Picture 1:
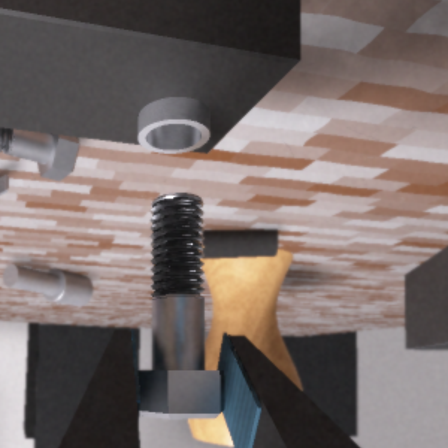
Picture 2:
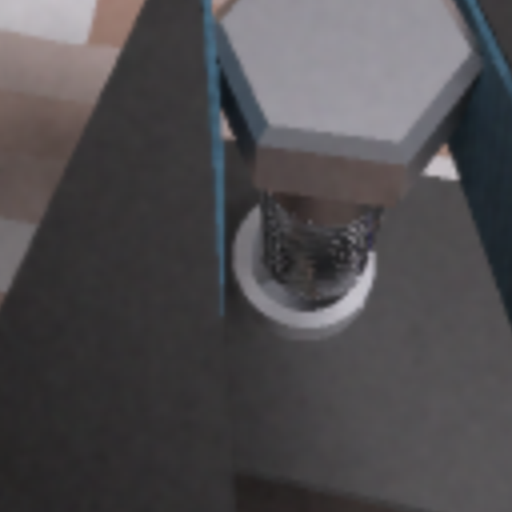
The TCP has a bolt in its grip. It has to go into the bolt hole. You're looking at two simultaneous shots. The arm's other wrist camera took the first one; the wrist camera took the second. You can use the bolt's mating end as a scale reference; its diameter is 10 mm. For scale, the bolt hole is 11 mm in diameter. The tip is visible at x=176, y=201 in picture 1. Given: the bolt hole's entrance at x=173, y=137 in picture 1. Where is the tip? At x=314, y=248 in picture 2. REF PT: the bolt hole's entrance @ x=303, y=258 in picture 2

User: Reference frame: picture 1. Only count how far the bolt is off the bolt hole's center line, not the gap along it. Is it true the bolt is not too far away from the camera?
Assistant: Yes
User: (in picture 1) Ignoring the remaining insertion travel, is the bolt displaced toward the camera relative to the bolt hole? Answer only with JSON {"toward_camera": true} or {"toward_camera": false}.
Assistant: {"toward_camera": true}
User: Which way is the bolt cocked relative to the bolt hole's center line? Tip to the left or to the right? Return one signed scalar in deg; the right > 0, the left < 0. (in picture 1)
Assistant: -2
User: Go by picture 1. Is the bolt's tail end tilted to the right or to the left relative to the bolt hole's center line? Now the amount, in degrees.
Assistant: 2° right
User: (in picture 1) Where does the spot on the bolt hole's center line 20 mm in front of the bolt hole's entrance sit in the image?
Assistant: x=171, y=236
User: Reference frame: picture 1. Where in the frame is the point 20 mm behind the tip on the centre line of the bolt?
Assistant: x=177, y=307
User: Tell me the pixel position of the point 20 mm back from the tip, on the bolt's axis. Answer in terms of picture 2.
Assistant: x=326, y=159
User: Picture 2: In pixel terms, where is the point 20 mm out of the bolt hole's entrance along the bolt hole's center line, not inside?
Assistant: x=319, y=180
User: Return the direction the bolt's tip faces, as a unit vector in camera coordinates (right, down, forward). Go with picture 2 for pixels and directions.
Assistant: [0.10, 0.53, 0.84]
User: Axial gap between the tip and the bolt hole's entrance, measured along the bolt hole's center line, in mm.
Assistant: 15 mm
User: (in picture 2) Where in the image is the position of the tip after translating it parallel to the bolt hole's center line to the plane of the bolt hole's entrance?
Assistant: x=303, y=298
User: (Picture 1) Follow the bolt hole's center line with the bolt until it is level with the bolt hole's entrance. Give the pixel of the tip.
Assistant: x=178, y=127
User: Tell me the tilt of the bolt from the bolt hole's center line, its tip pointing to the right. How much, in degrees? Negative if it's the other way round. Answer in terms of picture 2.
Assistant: 2
